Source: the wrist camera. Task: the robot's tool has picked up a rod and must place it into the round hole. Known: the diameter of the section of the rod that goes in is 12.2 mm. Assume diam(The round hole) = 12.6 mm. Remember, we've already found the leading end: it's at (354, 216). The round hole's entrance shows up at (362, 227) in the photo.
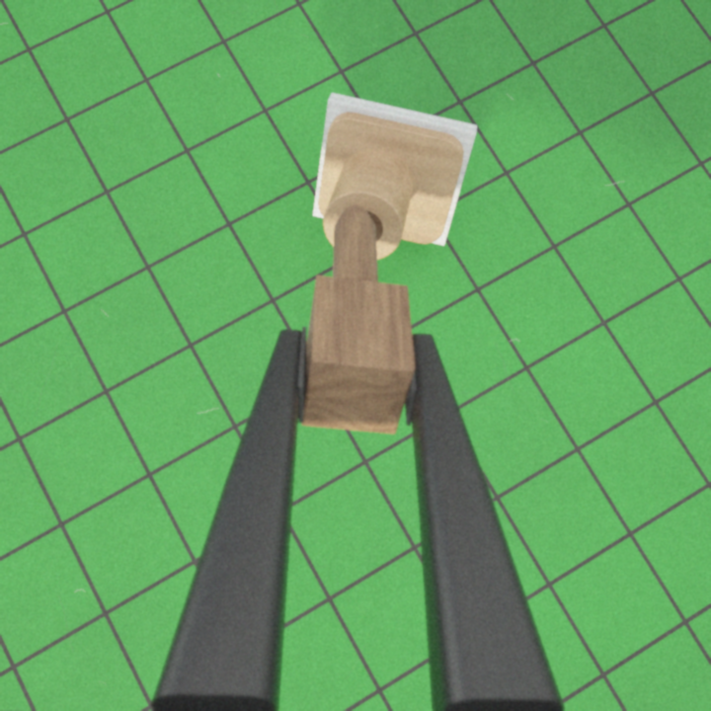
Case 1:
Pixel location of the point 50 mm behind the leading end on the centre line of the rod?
(355, 330)
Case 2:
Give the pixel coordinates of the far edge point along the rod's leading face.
(351, 226)
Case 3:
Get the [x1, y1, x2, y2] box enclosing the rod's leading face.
[341, 205, 367, 227]
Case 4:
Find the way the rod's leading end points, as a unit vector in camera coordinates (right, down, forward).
[0.00, -0.70, 0.71]
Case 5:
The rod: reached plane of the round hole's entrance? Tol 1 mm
yes
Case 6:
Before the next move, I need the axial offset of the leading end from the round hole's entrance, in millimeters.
0.8 mm
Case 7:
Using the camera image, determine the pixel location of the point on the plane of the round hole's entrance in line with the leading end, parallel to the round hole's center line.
(355, 214)
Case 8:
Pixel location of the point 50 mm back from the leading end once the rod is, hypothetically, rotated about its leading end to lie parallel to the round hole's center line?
(320, 321)
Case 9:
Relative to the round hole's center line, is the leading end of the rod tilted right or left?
left
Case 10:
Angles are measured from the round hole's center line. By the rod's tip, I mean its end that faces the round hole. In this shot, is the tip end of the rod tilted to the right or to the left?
It's tilted to the left.
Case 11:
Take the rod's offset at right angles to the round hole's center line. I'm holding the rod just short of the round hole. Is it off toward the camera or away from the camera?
It's off toward the camera.
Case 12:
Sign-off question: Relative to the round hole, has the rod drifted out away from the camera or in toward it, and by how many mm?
In toward the camera, 3.6 mm
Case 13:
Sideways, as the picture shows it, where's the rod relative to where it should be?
Too far left
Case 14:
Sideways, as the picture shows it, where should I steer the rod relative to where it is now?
Further right
